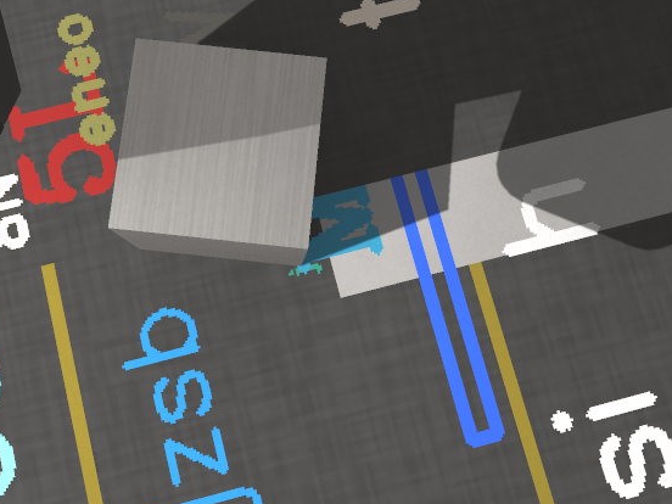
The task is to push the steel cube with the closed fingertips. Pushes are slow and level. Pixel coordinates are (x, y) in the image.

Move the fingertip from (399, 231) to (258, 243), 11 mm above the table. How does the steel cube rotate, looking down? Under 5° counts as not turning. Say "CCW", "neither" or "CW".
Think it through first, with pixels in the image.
In the image, it goes mostly left.
The center of mass is at (225, 161). Projected to the push's height, it's at (227, 169).
The push's line passes below the center of mass.
Pushing left, below the center of mass, turns it clockwise.
Answer: CW
